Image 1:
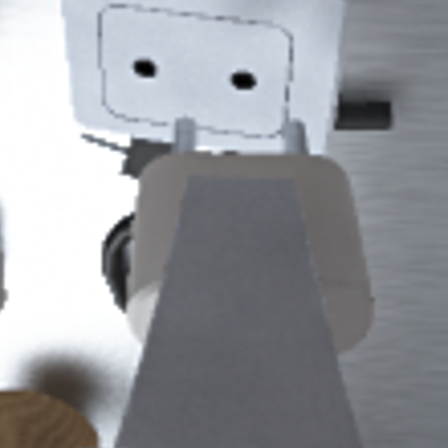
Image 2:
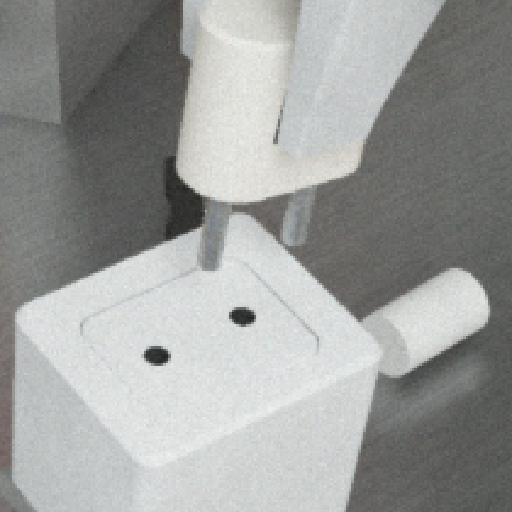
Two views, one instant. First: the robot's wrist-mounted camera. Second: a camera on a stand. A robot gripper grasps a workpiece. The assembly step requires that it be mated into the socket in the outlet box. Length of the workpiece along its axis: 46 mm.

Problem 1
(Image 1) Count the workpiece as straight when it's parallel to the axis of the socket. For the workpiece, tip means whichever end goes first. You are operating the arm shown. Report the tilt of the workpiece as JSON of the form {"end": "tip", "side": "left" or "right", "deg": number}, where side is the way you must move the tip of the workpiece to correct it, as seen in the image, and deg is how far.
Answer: {"end": "tip", "side": "right", "deg": 8}
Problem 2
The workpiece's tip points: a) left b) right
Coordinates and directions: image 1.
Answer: a
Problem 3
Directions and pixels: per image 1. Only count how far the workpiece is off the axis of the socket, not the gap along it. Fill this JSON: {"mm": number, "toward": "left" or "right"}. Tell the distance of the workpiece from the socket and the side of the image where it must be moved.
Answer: {"mm": 10, "toward": "left"}
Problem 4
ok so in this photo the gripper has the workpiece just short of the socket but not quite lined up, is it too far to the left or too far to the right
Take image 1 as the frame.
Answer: too far to the right
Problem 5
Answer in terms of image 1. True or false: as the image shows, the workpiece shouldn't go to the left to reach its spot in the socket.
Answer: False
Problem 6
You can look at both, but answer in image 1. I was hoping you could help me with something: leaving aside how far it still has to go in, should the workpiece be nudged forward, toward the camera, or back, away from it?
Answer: back
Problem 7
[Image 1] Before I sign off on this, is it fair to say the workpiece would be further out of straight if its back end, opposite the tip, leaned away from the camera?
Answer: No
